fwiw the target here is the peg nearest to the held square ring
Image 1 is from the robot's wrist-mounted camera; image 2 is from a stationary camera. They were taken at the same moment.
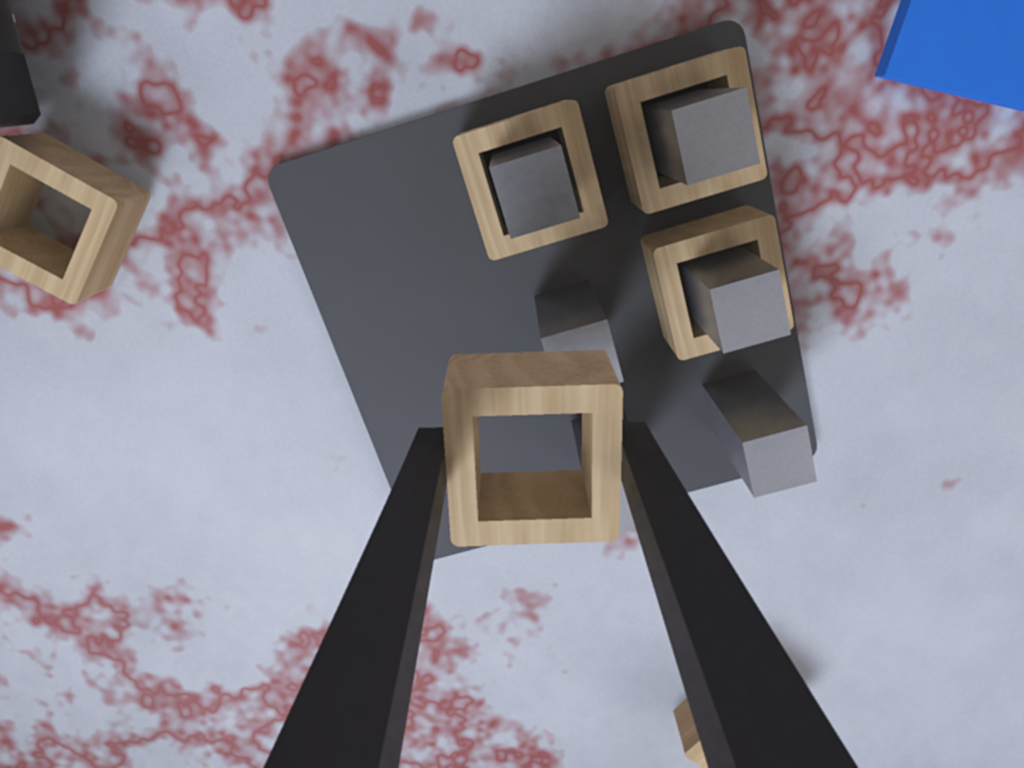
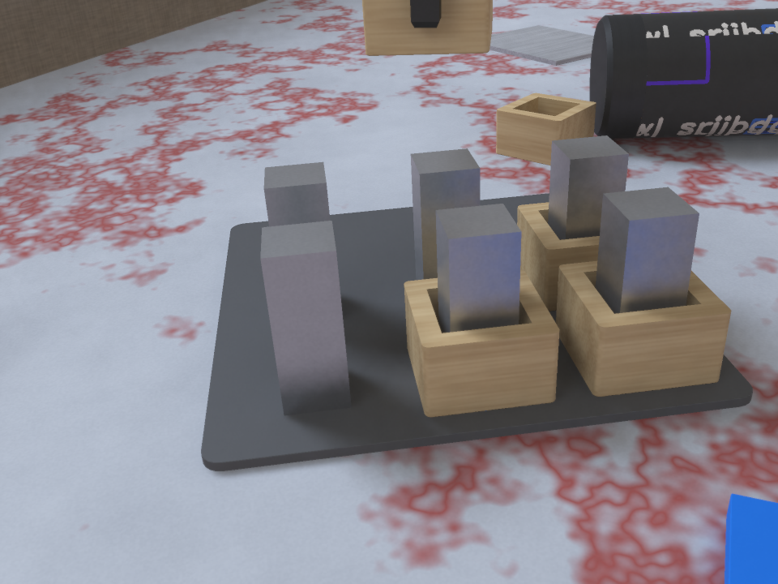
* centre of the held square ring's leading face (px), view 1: (530, 424)
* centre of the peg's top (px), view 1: (582, 360)
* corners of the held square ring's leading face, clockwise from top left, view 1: (448, 354), (608, 349), (606, 491), (457, 495)
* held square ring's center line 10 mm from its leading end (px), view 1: (531, 446)
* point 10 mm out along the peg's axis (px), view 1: (586, 374)
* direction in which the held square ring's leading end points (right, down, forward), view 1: [-0.01, -0.35, 0.94]
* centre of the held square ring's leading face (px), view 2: (432, 41)
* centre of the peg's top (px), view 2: (444, 160)
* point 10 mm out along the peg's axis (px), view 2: (443, 123)
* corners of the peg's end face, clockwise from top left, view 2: (410, 153), (467, 148), (480, 168), (419, 173)
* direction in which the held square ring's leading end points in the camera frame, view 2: [0.05, 0.87, 0.48]
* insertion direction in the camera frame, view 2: [0.05, 0.87, 0.48]
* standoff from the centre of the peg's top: 28.1 mm
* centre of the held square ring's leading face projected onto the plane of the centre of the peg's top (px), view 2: (434, 144)
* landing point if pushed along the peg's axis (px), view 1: (526, 376)

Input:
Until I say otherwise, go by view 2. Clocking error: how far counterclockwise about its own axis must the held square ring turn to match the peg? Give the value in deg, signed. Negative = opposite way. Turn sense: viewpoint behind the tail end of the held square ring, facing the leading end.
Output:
15

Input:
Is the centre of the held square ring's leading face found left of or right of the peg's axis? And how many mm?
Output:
2.4 mm left

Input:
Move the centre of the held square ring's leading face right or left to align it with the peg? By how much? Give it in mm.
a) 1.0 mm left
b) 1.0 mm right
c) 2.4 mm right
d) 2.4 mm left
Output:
c

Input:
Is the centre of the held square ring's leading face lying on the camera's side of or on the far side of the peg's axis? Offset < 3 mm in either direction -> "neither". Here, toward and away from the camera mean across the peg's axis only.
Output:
far side

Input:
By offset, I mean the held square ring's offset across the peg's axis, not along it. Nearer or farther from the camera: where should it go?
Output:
nearer
